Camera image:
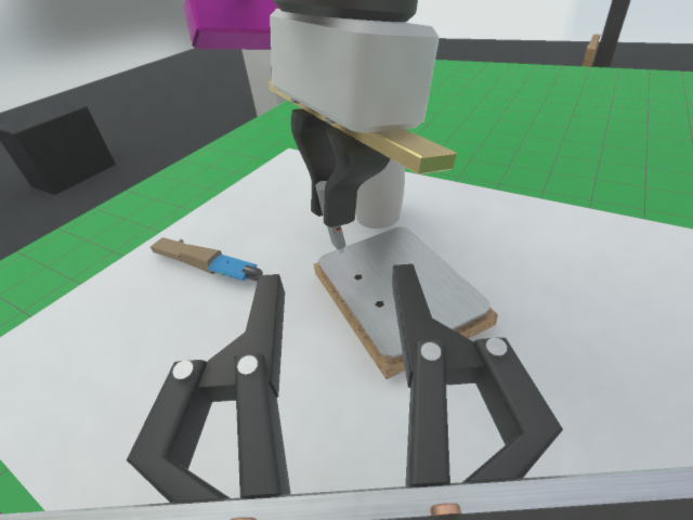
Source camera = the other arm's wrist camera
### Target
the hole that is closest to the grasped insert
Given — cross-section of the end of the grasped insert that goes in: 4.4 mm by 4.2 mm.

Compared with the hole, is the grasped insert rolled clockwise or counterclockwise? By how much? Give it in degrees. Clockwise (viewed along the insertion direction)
Can't tell exactly from this view: probably between 4° clockwise and 44° counterclockwise. A closer look or another angle would help.
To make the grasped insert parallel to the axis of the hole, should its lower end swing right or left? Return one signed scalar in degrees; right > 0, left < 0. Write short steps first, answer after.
Lower end at [340, 251]
30 mm back along its center line: [329, 207]
If it were straight, that would be at [335, 204]
The difference has a component of 6.2 px left
At about 2.01 px/mm, that's 6.2 / 2.01 = 3.1 mm
Its top leans asin(3.1 / 30) = 6° that way, so its lower end points right
Answer: -6
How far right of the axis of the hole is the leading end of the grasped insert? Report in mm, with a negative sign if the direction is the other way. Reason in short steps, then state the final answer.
Lower end at [340, 251], hole at [358, 277]
Gap along the axis ≈ 19.9 mm
Pushed straight in, it lands at [344, 277]
Its miss has a component of 14.1 px left
Scale that way ≈ 1.72 px/mm
Offset = 14.1 / 1.72 = 8.2 mm
Answer: -8.2
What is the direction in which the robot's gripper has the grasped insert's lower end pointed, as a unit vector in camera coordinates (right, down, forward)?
[0.19, 0.71, 0.68]
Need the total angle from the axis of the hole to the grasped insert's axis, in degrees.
7°
